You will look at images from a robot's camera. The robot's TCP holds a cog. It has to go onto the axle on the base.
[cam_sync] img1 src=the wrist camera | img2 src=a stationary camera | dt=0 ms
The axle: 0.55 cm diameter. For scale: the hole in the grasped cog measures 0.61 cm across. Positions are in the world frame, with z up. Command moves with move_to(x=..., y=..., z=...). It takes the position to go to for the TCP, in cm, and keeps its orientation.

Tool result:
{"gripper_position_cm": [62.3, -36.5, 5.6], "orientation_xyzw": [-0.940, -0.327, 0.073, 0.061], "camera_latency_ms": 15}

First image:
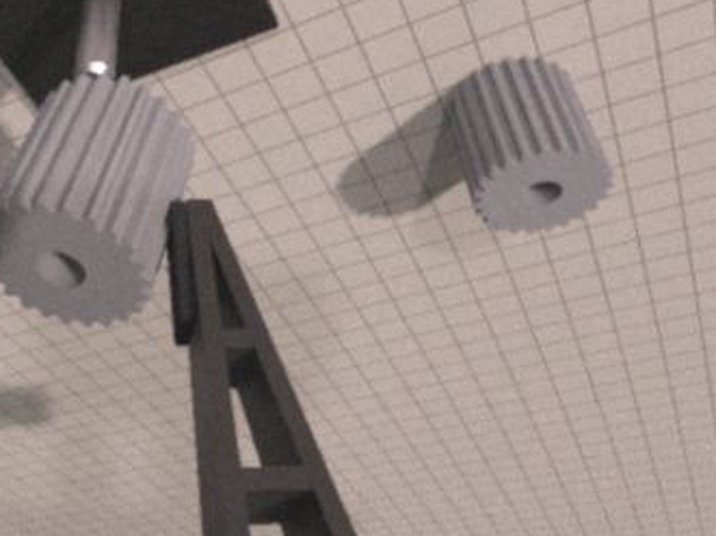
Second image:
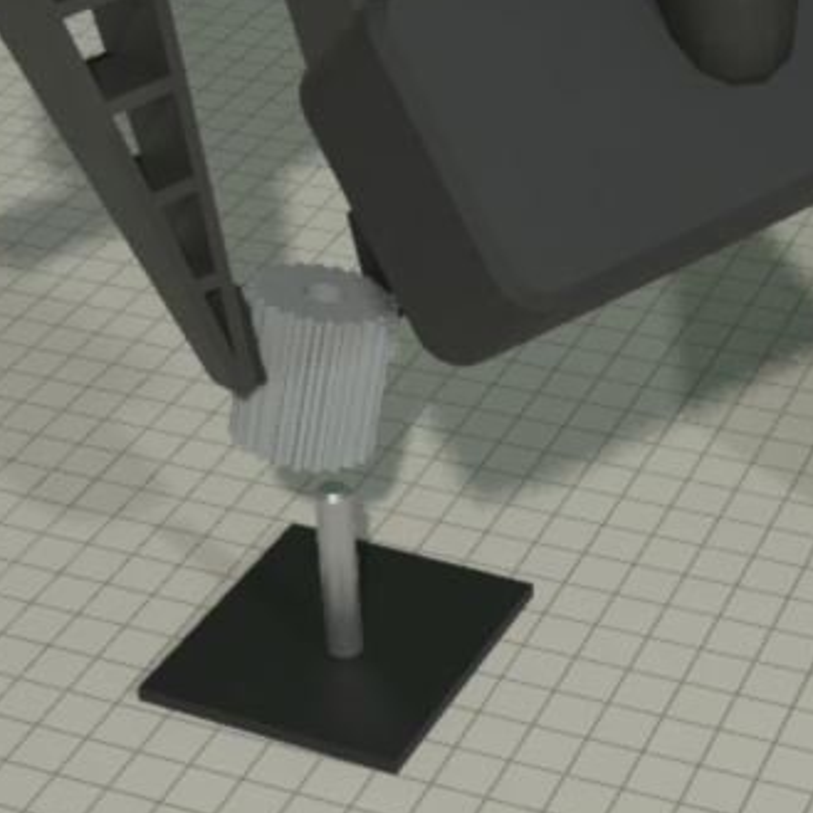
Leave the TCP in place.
move_to(x=62.3, y=-36.5, z=5.6)
